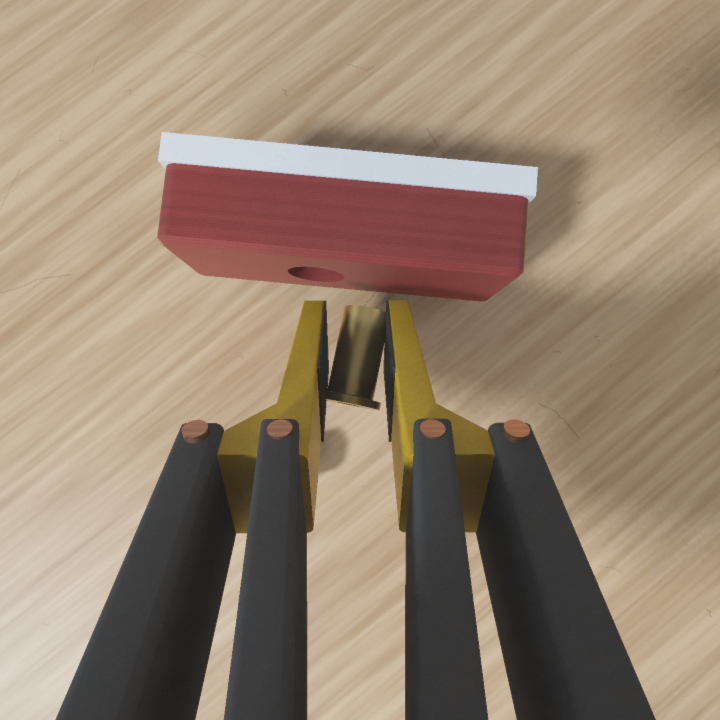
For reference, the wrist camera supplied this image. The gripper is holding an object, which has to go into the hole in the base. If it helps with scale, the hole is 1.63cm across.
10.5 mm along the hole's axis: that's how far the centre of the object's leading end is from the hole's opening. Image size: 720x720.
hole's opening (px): (316, 274)
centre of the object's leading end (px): (366, 311)
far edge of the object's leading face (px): (365, 316)
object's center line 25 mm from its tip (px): (348, 402)
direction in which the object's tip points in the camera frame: [0.19, -0.97, 0.13]
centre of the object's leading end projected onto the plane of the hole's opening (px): (370, 274)
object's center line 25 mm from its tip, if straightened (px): (358, 403)
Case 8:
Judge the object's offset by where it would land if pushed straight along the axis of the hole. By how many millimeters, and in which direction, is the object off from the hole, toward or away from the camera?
7.0 mm toward the camera
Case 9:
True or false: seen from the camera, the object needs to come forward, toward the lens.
False
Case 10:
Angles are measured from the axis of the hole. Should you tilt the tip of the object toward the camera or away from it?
toward
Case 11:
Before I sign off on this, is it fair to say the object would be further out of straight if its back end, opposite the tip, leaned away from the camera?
No
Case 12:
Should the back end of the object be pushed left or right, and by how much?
Right, 6°
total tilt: 7 deg
